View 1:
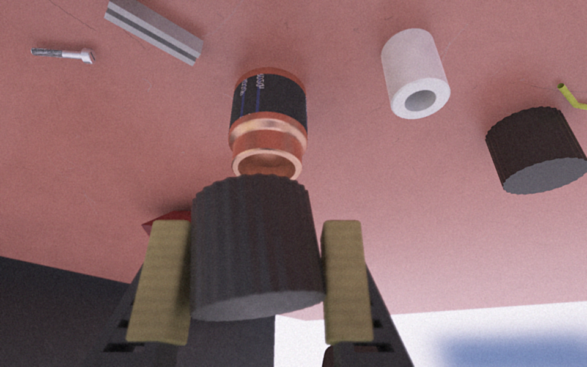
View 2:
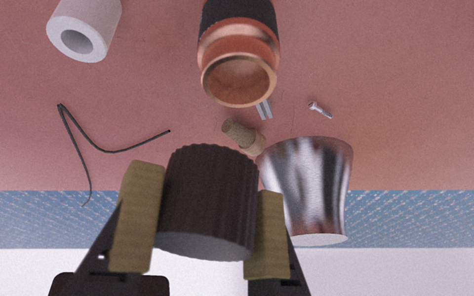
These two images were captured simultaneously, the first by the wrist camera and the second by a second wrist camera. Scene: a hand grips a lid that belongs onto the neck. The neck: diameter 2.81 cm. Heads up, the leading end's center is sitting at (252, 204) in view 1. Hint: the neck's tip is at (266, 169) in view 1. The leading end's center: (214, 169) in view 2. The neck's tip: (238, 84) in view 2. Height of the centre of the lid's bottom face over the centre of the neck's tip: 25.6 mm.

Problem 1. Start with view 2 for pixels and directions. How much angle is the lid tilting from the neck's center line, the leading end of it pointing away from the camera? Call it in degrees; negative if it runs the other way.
+4
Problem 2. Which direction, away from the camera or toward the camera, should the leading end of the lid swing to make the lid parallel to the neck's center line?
toward
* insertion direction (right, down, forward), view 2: [0.00, -0.86, 0.51]
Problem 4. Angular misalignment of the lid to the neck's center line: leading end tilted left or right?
right
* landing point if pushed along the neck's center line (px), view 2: (216, 116)
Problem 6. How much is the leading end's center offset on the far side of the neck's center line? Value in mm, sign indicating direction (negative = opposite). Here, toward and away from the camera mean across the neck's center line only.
+19.8
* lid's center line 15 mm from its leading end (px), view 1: (256, 252)
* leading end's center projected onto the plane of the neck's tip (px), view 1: (256, 136)
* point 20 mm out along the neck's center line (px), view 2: (239, 128)
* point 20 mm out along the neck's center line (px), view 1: (264, 216)
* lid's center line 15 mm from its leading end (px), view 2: (207, 206)
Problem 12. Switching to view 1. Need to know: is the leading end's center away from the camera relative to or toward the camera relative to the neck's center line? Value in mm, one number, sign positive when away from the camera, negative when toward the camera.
-21.1
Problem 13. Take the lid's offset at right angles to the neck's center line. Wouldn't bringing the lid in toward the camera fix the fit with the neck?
No
